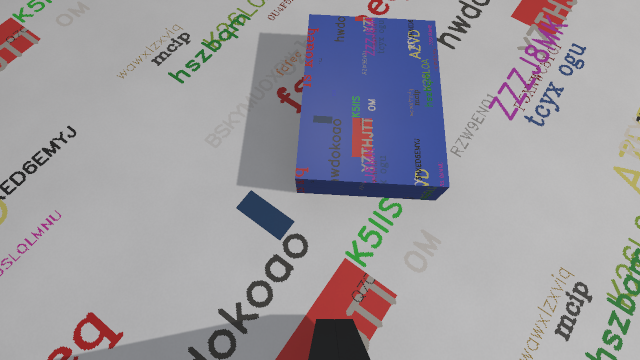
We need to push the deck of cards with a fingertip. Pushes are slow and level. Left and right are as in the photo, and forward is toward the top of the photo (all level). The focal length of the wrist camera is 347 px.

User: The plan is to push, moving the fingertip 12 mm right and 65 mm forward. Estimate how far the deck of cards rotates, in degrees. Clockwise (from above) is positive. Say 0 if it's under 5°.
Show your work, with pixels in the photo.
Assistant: The push goes from [333, 337] to [359, 171].
In the photo, it goes mostly up.
The center of mass is at [369, 102]. Projected to the push's height, it's at [368, 106].
The push's line passes through the center of mass.
Pushing up, through the center of mass, slides it with almost no turn.
Answer: 0

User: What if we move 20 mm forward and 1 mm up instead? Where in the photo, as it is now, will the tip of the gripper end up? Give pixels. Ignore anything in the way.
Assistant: [333, 278]
